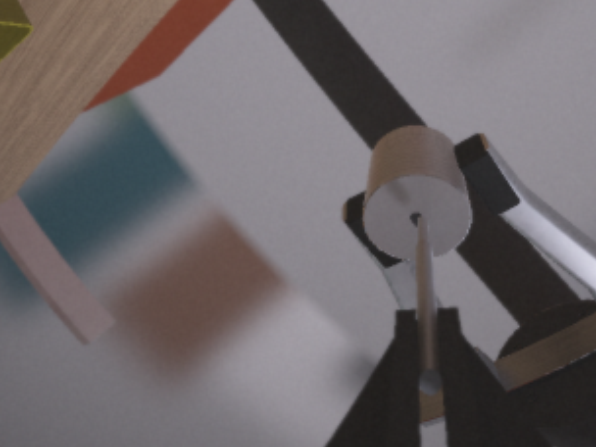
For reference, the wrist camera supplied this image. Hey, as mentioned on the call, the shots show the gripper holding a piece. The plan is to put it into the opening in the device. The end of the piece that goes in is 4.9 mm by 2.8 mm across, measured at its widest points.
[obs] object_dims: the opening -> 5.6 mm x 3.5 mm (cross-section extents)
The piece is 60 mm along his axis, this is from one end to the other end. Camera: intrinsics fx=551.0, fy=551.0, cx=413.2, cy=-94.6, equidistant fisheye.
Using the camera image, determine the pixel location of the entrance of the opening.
(418, 220)
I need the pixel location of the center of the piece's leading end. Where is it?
(422, 223)
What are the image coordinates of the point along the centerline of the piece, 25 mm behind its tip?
(425, 277)
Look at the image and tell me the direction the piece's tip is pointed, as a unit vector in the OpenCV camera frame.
[-0.01, 0.00, 1.00]
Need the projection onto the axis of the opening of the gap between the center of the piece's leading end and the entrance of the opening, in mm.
2.3
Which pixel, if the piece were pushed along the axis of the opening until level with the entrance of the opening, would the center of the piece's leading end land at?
(422, 218)
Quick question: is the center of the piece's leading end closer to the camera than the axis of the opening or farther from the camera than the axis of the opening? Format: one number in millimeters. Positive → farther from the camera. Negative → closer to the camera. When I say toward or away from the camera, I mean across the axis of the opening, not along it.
-0.5
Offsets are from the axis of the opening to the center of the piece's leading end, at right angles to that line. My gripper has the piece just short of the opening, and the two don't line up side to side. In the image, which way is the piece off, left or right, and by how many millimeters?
Right, 1.1 mm
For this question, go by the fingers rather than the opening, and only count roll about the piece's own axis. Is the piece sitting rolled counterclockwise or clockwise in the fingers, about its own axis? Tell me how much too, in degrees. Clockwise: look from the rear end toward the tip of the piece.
Hard to tell from this view: probably between 23° clockwise and 9° counterclockwise. A closer look or another angle would help.
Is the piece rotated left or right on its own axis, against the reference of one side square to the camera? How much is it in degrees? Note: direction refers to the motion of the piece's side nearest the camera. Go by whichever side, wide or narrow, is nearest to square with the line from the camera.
Unclear from this view: somewhere between 11° left and 22° right. A closer look or another angle would help.
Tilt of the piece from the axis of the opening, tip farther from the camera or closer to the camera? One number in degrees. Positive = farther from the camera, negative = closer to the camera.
0
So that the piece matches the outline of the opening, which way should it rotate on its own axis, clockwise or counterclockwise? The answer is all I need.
counterclockwise
